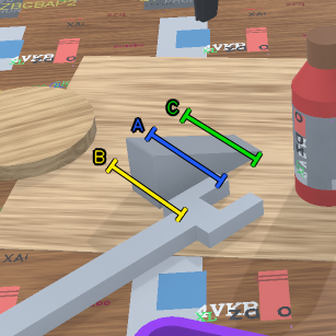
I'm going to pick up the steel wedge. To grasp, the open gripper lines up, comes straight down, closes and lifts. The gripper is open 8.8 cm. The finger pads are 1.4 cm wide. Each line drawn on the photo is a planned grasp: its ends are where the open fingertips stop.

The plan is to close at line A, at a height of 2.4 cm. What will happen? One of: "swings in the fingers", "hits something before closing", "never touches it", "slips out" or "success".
success
